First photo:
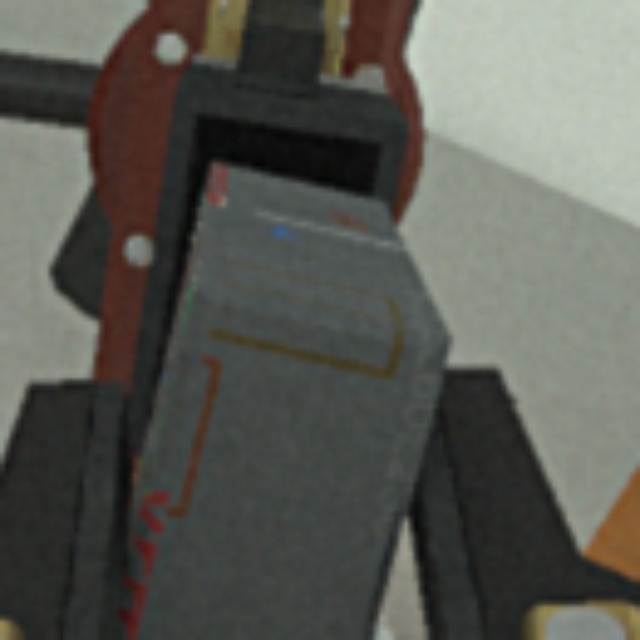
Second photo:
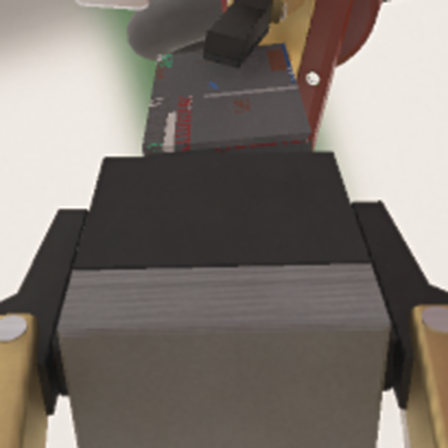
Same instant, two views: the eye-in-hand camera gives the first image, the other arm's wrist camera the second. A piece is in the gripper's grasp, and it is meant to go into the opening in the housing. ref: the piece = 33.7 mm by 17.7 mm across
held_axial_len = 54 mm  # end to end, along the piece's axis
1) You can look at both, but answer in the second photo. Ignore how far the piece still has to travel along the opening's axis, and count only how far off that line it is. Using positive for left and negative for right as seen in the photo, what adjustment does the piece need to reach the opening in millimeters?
+2.4 mm

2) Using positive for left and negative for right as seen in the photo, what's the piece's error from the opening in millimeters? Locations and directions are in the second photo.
-2.4 mm

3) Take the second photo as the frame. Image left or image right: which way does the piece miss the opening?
Image right
